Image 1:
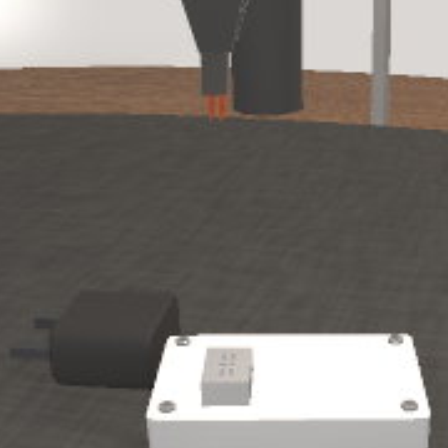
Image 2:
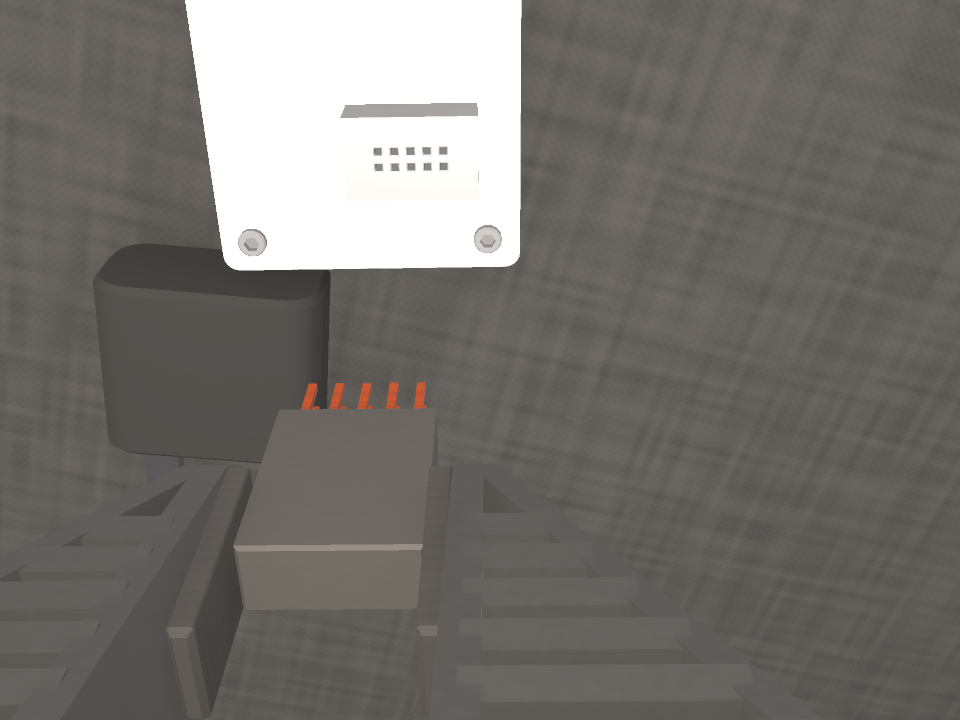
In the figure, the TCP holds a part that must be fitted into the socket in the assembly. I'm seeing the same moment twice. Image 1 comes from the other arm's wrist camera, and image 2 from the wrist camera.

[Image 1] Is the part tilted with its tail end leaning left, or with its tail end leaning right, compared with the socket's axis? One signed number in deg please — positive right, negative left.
1
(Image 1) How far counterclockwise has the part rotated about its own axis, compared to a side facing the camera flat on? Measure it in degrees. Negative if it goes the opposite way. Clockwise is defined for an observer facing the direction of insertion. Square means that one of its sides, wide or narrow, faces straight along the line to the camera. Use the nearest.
-5
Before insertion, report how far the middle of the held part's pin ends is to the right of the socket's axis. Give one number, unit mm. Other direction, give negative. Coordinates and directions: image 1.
0.1
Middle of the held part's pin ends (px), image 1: (217, 115)
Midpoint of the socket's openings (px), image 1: (227, 364)
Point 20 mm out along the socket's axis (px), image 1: (224, 300)
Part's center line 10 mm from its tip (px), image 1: (216, 77)
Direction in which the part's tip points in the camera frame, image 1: [0.00, 0.89, 0.46]
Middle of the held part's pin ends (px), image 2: (368, 397)
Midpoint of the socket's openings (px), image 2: (410, 159)
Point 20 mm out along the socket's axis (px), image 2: (402, 205)
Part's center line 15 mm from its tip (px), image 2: (349, 492)
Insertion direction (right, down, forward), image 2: [0.00, -0.49, 0.87]
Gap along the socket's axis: 71.4 mm
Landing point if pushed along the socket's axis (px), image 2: (410, 158)
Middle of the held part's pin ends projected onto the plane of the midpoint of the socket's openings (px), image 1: (227, 364)
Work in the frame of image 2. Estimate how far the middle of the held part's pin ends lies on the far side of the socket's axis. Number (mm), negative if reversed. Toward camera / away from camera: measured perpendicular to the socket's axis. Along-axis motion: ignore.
-0.1
